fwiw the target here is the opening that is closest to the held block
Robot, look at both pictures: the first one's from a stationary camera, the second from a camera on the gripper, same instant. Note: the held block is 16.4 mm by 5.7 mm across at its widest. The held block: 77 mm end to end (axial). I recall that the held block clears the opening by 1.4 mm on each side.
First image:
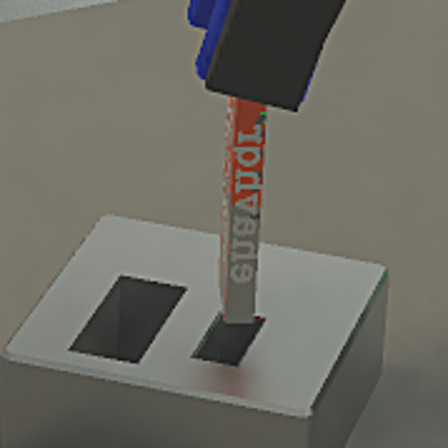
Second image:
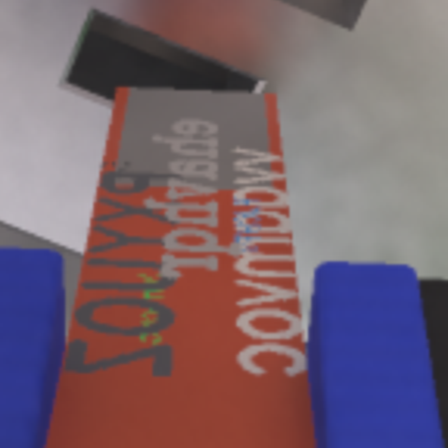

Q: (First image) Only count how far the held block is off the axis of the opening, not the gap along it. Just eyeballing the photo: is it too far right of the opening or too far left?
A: It's too far right.

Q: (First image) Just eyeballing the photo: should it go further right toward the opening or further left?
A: It should go further left.

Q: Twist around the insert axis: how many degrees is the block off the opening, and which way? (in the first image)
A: 21°, counterclockwise

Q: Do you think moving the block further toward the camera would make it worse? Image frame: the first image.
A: No
